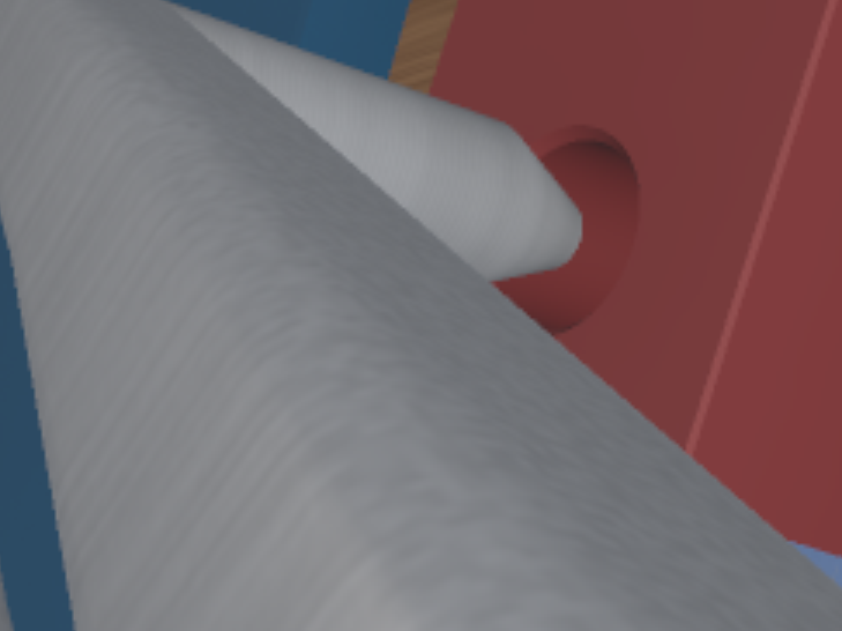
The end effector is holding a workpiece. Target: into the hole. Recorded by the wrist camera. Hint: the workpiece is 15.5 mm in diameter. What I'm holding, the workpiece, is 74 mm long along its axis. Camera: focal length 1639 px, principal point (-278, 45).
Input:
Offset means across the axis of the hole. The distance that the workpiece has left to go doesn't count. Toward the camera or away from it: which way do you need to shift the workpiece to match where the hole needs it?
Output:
Away
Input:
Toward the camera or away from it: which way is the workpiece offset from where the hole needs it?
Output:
Toward
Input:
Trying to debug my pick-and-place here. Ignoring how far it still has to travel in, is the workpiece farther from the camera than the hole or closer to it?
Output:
Closer
